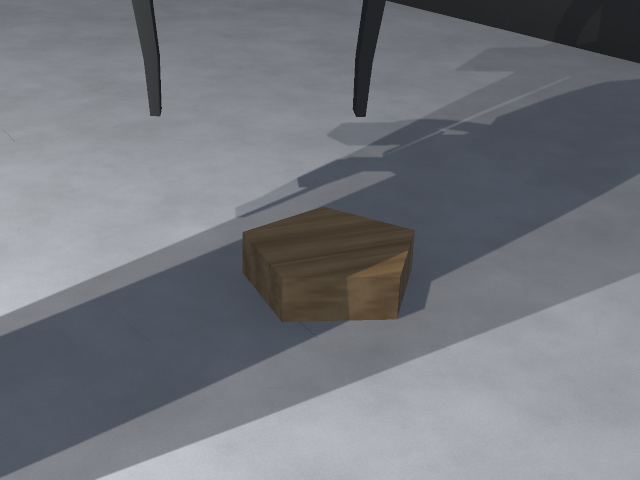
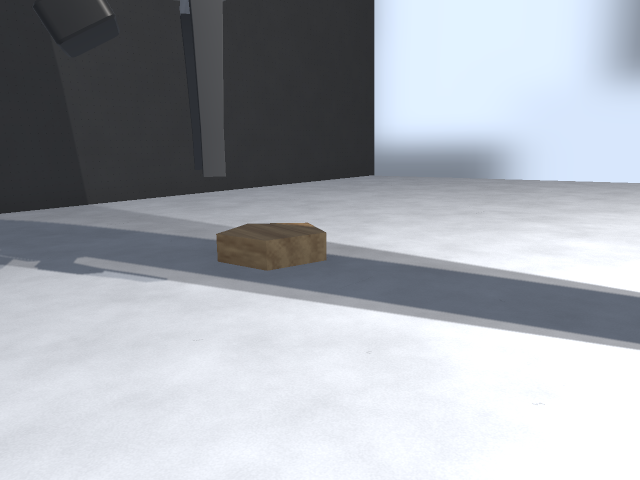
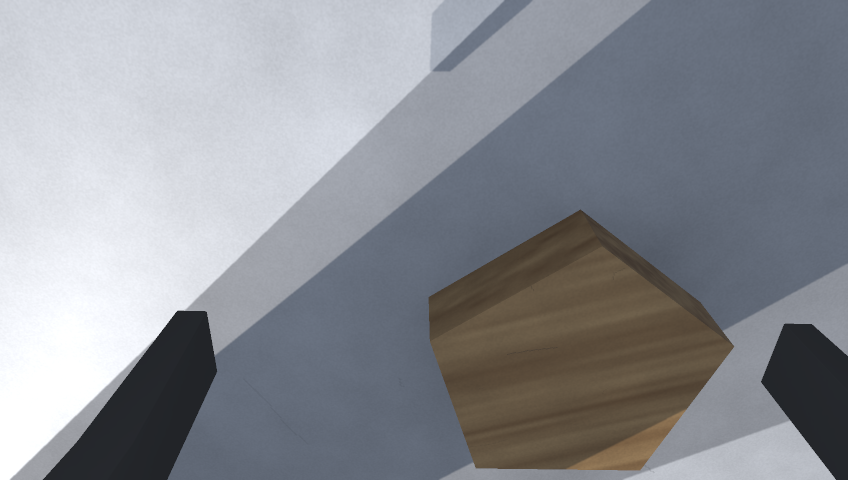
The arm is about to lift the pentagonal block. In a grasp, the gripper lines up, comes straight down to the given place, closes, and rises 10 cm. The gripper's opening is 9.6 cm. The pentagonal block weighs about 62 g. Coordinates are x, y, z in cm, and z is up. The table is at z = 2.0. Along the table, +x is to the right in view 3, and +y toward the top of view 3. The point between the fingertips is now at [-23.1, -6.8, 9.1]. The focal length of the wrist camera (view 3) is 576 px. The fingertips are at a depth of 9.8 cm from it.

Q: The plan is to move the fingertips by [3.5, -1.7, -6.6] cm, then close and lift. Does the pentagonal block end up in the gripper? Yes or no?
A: No

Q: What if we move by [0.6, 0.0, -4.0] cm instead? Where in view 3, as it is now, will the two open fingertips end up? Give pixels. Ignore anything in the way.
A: [294, 234] and [707, 244]

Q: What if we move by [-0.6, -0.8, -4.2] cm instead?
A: [247, 259] and [644, 269]

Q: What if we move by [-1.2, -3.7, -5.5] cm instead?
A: [253, 326] and [589, 333]
